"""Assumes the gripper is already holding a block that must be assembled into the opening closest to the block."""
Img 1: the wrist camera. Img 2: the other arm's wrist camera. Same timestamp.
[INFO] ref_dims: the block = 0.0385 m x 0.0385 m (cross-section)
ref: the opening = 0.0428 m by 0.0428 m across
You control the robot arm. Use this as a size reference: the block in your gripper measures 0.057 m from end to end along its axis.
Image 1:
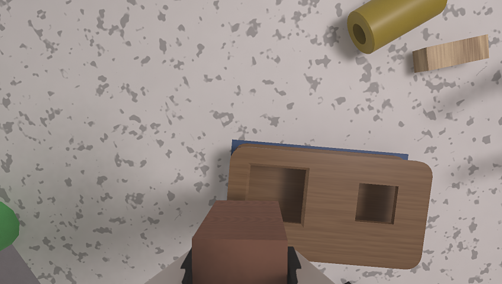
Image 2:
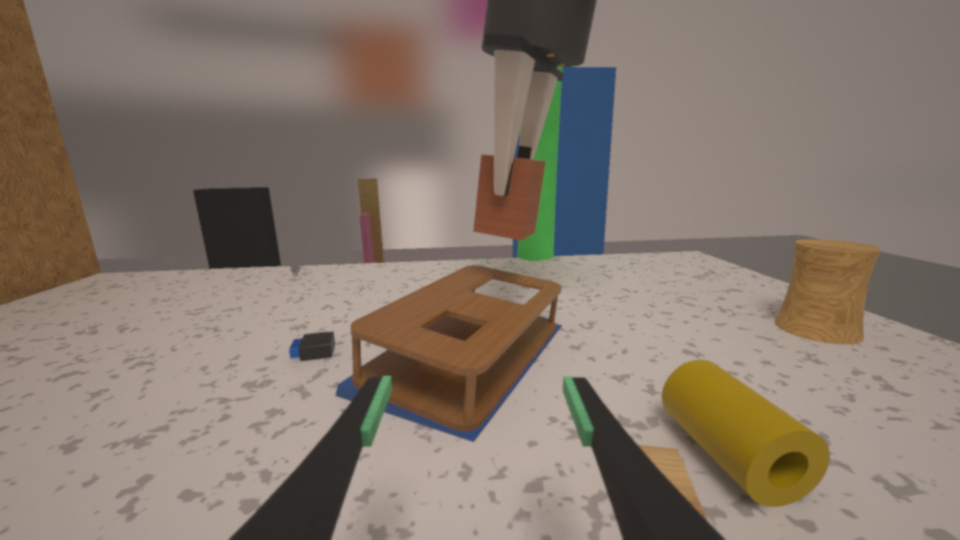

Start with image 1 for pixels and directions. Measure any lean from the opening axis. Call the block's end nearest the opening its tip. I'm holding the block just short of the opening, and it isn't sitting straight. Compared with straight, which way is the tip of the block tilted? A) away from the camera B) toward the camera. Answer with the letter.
A
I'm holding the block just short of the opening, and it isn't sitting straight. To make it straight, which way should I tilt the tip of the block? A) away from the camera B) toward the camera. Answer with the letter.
B
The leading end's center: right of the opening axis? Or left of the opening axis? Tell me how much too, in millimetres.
23 mm left
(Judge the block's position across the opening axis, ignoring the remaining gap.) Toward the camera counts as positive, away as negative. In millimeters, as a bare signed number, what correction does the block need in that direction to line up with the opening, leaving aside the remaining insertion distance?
9
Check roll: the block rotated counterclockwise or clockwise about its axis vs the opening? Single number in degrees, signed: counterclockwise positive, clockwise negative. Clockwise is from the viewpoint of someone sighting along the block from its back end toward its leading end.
5
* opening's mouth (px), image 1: x=276, y=195
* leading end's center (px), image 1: x=247, y=230
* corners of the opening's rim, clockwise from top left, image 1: x=250, y=165, x=306, y=170, x=301, y=224, x=245, y=220
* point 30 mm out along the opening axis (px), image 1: x=280, y=208
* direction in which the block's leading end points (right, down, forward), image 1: [0.04, -0.05, 1.00]
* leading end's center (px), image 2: x=505, y=232
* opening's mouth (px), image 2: x=506, y=287
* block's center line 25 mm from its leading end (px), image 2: x=509, y=200
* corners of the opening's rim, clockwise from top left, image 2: x=468, y=289, x=492, y=274, x=542, y=285, x=522, y=303
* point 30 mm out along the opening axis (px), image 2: x=510, y=249
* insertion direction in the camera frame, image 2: [-0.07, 0.95, 0.32]
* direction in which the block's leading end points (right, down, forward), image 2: [-0.11, 0.95, 0.29]
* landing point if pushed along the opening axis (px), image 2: x=500, y=276
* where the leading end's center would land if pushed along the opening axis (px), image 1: x=248, y=210
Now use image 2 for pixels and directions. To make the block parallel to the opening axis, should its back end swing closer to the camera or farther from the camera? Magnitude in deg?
1 degree closer
